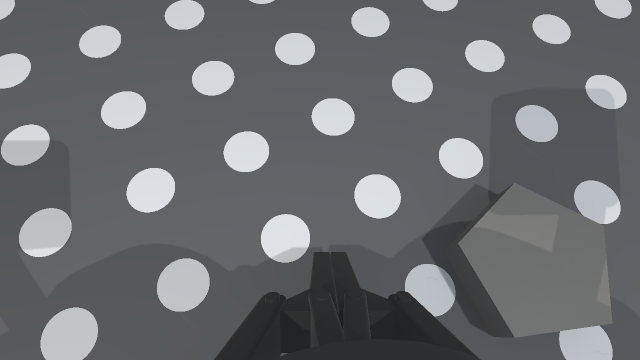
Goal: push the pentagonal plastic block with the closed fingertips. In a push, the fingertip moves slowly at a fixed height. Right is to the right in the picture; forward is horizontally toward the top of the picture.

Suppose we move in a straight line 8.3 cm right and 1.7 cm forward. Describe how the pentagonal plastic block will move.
It slides, and turns clockwise by about 30° (seen from above).

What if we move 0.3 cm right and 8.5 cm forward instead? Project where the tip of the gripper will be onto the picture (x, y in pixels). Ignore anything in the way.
(334, 95)

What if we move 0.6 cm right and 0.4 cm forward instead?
(344, 259)

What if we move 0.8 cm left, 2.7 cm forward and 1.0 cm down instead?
(310, 212)
